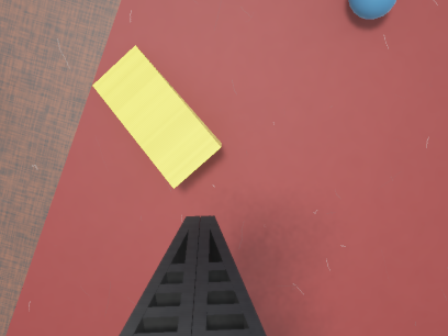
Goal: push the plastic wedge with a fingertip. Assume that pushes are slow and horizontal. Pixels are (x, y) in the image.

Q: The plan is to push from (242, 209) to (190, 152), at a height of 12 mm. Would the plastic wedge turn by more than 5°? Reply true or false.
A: false
